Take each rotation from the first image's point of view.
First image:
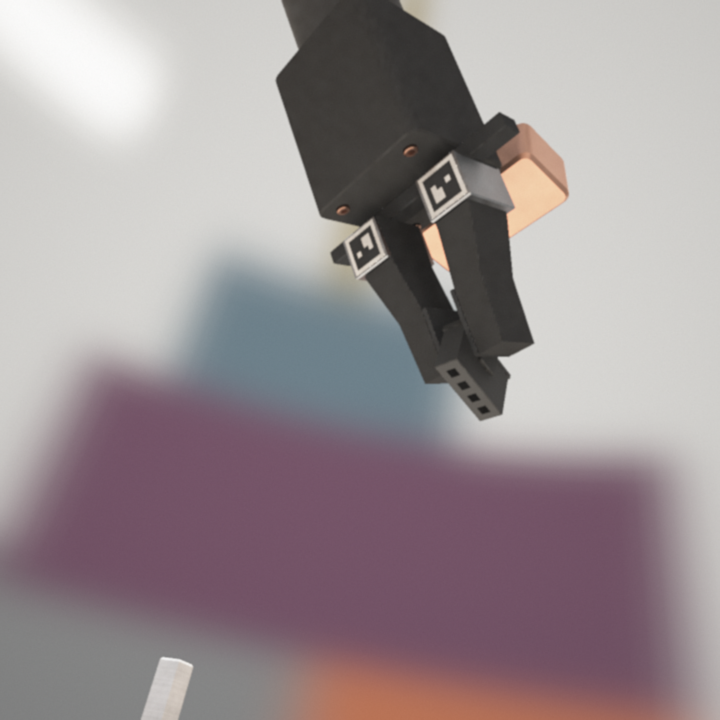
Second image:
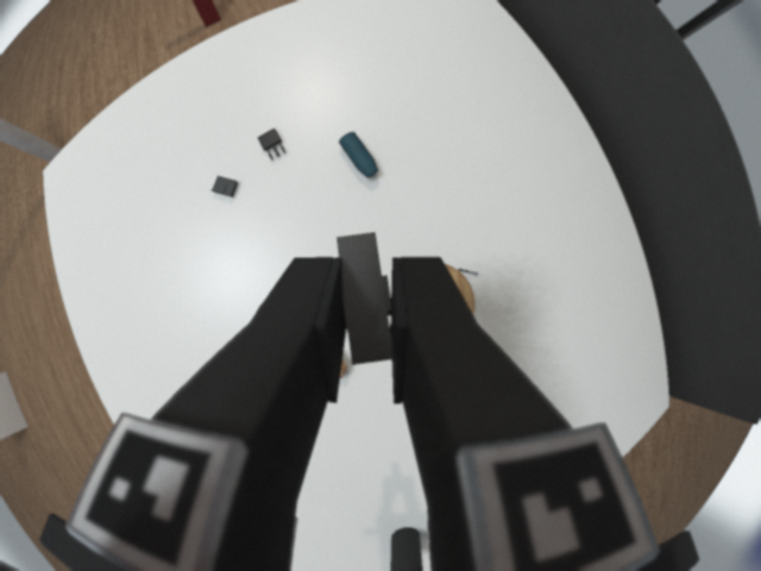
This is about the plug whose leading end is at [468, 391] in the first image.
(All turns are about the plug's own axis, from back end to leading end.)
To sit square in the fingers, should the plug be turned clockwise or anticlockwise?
Anticlockwise
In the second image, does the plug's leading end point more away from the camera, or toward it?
Away
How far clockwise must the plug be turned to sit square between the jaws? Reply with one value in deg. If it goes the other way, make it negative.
-8.1
